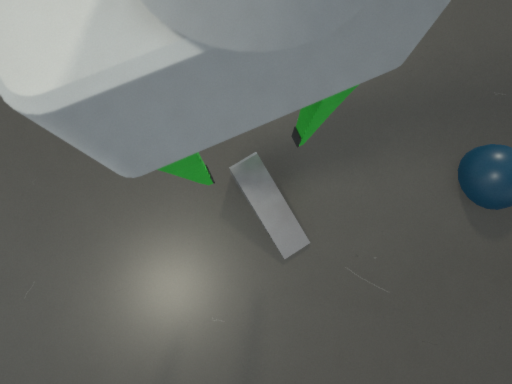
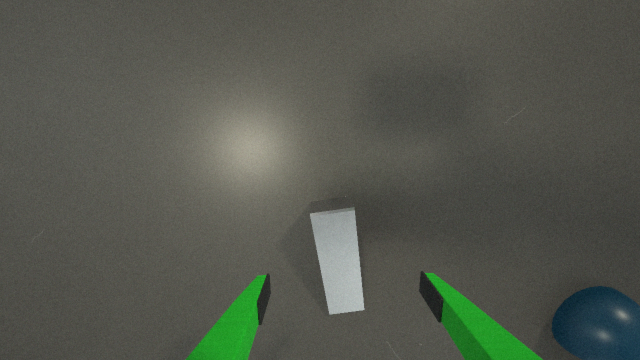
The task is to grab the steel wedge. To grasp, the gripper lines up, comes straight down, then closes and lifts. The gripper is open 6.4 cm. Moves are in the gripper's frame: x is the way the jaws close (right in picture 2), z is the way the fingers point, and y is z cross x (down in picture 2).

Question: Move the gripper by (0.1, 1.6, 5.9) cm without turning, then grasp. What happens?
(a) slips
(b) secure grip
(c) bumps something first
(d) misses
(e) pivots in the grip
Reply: b
